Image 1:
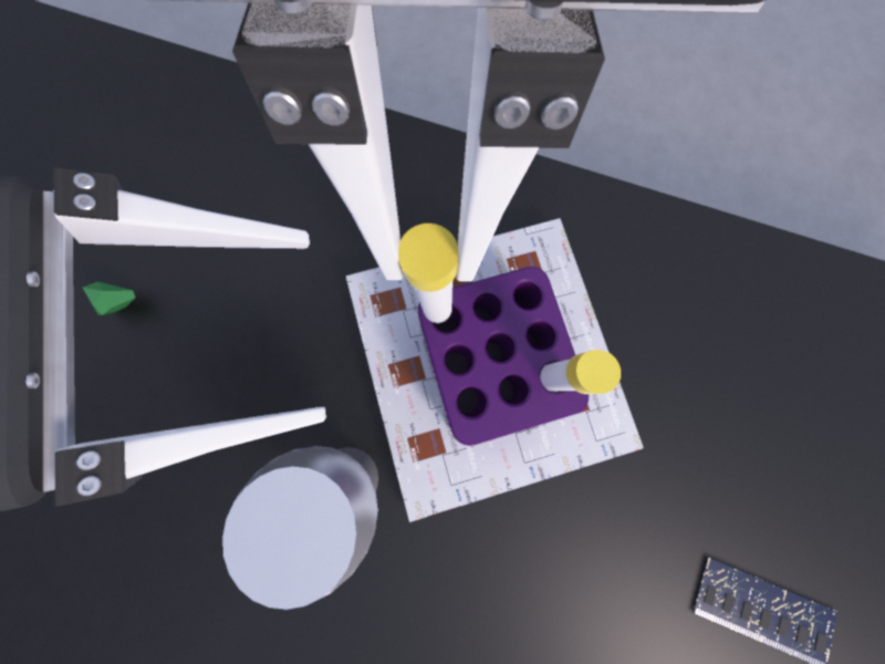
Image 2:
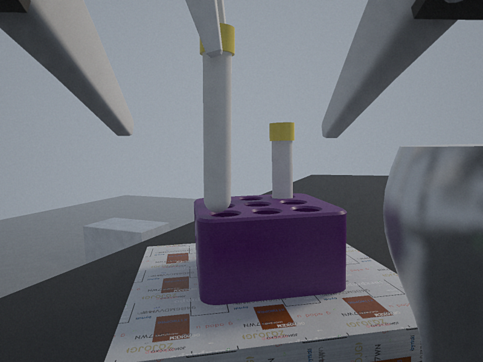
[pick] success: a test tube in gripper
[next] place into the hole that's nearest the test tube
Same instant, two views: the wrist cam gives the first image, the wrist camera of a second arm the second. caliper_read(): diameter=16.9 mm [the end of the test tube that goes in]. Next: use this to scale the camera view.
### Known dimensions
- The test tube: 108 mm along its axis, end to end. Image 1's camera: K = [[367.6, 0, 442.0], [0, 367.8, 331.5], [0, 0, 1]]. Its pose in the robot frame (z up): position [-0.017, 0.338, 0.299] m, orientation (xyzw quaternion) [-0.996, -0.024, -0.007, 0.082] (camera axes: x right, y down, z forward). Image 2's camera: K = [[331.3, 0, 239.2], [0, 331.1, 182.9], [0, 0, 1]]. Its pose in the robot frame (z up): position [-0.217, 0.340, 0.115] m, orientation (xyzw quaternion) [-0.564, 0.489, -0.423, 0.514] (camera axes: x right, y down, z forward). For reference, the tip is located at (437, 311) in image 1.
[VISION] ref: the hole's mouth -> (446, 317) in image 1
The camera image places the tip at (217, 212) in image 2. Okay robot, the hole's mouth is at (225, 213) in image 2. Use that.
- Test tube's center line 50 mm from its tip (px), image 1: (434, 292)
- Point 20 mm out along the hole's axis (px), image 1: (447, 310)
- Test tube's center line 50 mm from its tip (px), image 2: (217, 131)
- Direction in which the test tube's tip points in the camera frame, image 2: [-0.01, 0.99, 0.15]
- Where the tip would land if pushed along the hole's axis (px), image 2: (217, 215)
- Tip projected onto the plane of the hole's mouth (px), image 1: (437, 311)
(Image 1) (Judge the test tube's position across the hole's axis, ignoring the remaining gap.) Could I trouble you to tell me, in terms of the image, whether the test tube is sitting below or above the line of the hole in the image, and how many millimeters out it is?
Above, 4 mm
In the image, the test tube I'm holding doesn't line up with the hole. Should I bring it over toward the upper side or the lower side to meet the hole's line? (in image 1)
lower
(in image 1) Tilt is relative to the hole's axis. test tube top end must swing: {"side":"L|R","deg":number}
{"side":"R","deg":2}
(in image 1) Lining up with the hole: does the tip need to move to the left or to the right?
Right
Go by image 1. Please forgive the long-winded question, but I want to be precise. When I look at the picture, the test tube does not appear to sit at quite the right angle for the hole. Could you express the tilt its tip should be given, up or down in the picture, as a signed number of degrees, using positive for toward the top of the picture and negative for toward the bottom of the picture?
-2°
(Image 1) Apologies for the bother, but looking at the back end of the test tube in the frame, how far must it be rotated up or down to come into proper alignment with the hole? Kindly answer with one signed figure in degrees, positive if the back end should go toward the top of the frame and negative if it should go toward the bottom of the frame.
+2°
